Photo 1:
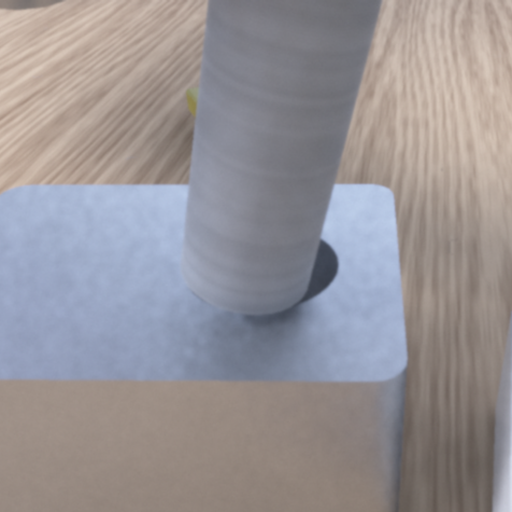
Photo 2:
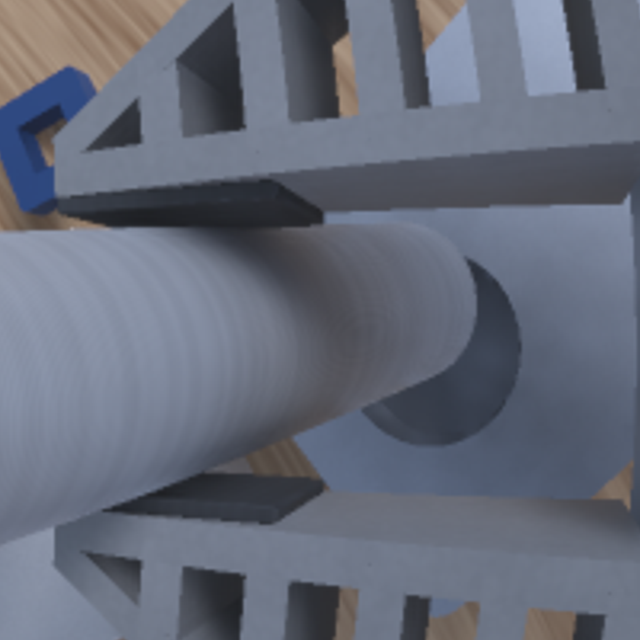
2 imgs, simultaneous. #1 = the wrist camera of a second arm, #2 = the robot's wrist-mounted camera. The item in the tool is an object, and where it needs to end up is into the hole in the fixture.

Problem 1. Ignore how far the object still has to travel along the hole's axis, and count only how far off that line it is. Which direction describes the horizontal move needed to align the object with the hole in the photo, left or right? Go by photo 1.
Right
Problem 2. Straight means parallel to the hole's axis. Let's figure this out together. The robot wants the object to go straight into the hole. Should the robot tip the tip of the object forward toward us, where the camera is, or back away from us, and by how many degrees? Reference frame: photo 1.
Forward toward us, 7 degrees.
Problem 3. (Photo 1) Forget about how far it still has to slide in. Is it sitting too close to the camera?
Yes
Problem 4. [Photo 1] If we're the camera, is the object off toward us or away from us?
toward us
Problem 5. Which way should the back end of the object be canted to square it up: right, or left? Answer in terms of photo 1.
It should be canted left.
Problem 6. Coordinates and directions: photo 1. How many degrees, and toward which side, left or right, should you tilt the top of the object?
13 degrees, left
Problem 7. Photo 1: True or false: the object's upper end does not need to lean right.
true
